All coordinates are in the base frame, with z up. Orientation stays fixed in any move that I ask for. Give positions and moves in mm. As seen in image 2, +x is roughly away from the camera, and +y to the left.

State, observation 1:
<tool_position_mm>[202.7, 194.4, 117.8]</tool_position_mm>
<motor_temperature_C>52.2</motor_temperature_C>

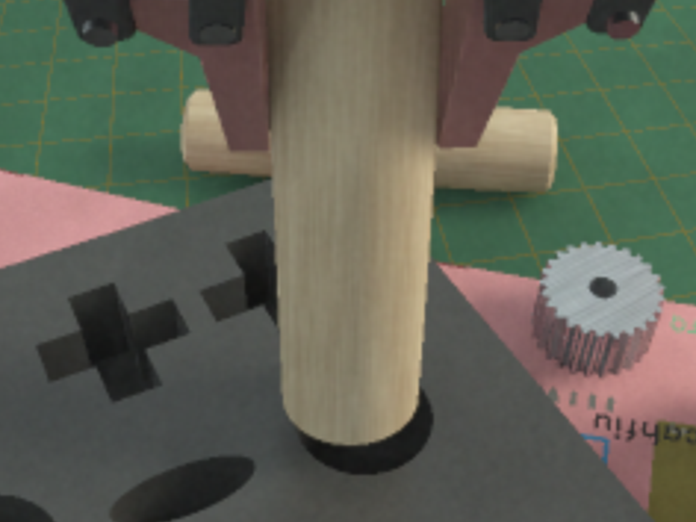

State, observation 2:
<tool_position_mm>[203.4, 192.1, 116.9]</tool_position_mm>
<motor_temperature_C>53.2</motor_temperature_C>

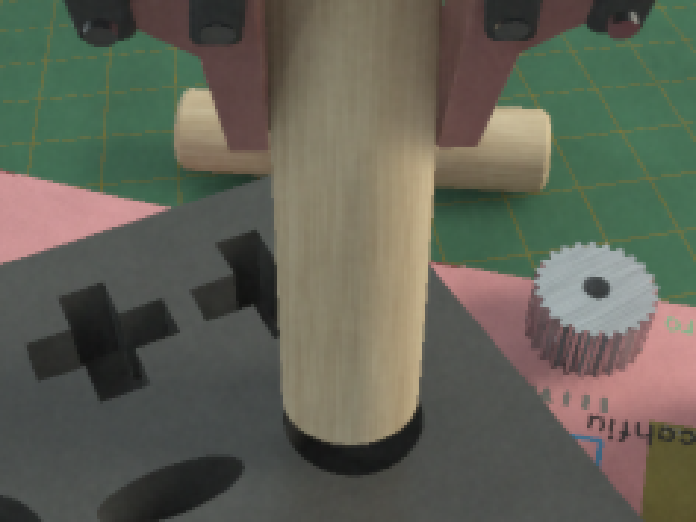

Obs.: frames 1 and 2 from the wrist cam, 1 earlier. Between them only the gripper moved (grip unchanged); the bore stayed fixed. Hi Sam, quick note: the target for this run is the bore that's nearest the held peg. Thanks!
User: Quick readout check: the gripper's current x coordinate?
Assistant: 203.4
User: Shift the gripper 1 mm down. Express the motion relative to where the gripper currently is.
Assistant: [0.0, 0.0, -1.0]
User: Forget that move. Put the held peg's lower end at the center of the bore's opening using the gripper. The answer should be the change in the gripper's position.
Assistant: [-0.8, -0.7, -4.7]
